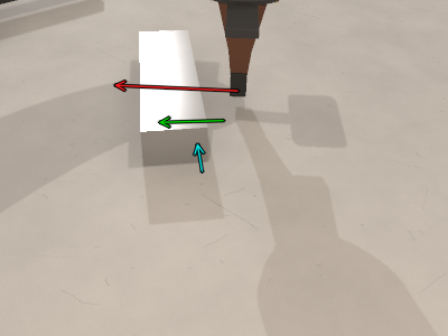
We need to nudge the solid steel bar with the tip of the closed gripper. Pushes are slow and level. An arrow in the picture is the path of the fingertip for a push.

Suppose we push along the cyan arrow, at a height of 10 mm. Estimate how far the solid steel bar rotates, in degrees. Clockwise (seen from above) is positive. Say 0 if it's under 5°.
0
